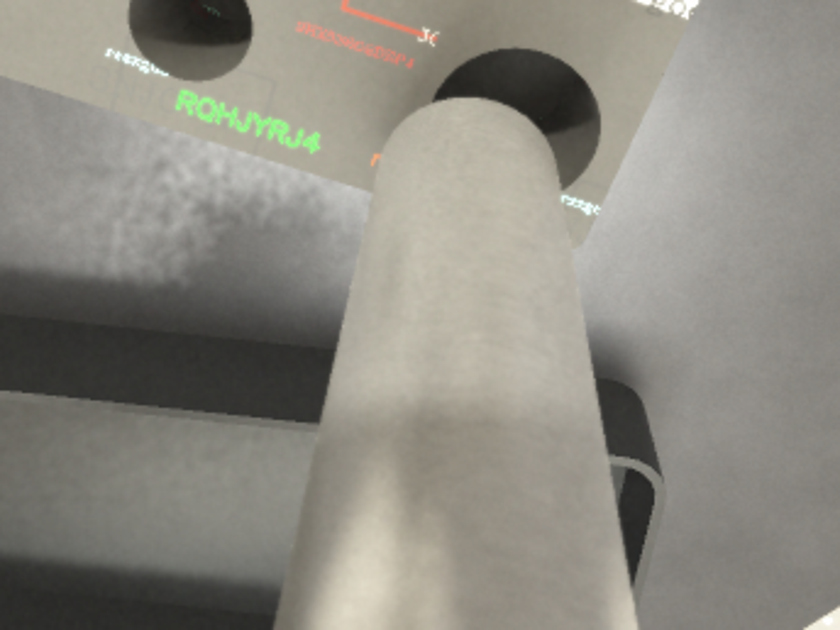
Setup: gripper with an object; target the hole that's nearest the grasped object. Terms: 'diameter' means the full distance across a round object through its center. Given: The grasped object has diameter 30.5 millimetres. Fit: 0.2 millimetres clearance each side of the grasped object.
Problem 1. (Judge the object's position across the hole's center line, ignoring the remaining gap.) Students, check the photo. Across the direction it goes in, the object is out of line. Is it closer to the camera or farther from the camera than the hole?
Farther

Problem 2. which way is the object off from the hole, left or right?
left

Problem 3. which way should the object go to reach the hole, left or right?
right

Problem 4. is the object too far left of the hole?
yes
